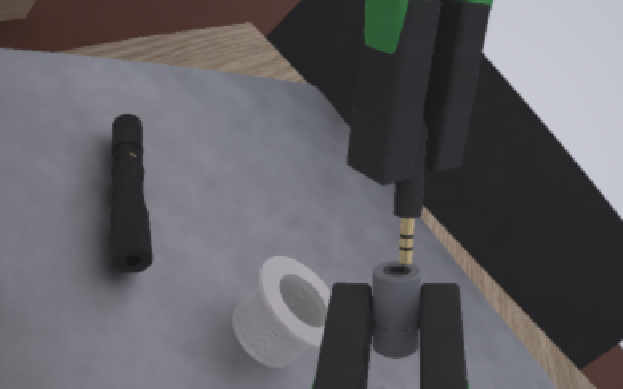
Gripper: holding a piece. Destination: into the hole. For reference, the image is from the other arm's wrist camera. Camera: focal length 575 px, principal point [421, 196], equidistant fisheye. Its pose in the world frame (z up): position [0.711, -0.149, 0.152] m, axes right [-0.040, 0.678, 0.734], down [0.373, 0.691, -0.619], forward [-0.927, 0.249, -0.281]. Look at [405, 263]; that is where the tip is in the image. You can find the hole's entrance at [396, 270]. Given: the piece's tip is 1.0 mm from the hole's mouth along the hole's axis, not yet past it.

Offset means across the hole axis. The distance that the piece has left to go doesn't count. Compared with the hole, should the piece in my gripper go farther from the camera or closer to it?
It should go closer to the camera.
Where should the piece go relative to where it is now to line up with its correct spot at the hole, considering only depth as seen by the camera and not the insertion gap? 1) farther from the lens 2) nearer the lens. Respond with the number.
2
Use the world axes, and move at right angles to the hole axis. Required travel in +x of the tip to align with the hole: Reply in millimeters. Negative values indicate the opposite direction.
2.5
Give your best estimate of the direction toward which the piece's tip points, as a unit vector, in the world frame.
[0.13, 0.69, -0.71]
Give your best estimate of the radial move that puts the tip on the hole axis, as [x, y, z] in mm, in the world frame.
[2.5, -1.6, -1.3]
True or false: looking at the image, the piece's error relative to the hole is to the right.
True
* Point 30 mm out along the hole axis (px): [399, 160]
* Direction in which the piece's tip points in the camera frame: [-0.05, 0.97, 0.25]
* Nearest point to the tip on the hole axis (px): [397, 266]
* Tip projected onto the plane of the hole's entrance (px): [405, 266]
